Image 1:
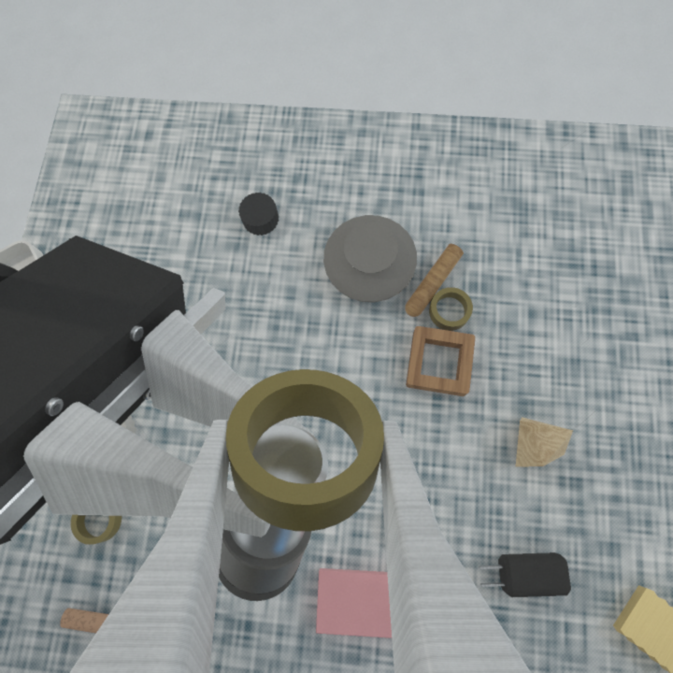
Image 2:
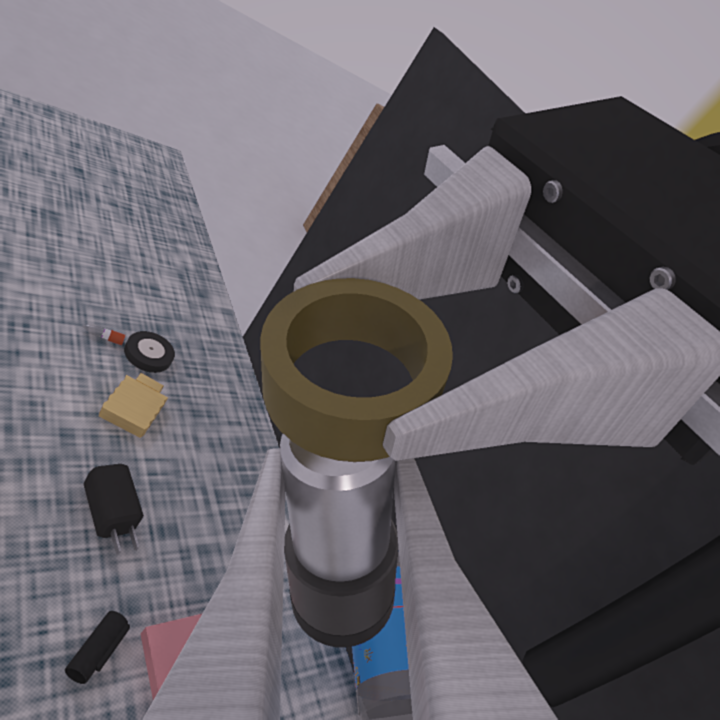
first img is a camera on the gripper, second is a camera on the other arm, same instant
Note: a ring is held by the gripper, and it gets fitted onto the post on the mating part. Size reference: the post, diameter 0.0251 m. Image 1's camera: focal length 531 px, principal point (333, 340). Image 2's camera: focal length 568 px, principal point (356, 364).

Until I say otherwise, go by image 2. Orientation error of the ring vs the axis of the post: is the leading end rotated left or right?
Left
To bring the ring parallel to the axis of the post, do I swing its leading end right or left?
Right
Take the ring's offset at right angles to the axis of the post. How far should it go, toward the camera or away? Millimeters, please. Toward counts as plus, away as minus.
+6 mm
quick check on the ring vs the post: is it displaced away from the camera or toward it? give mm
away from the camera, 6 mm
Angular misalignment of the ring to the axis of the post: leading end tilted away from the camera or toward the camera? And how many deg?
8 degrees away
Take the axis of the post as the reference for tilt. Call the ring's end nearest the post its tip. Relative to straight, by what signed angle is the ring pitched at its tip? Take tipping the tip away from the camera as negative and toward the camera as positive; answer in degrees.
-8°
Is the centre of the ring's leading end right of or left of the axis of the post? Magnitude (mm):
3 mm right
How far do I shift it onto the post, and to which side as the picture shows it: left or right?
3 mm to the left
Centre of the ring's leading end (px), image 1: (305, 460)
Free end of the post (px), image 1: (284, 457)
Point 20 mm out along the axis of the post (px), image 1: (296, 415)
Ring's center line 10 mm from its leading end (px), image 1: (305, 439)
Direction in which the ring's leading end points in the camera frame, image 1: [-0.05, 0.68, 0.74]
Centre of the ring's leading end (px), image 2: (351, 386)
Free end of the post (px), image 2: (338, 436)
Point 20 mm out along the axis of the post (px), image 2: (336, 366)
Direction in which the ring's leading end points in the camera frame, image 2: [-0.10, 0.65, 0.75]
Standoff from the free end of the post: 9 mm
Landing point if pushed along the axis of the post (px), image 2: (351, 414)
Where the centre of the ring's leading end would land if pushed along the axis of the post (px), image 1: (299, 477)
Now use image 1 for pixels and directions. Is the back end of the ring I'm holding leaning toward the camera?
Yes.
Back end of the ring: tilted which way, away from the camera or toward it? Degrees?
Toward the camera, 3°
